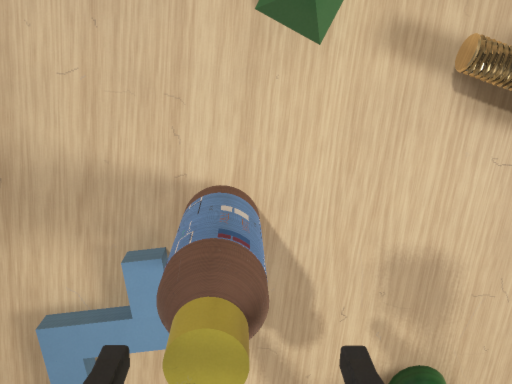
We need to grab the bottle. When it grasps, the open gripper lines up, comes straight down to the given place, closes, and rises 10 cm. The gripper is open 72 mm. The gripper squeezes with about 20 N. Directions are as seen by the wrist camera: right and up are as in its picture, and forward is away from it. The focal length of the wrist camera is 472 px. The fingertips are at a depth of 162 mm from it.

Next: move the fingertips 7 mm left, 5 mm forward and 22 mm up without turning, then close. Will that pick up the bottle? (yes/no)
no
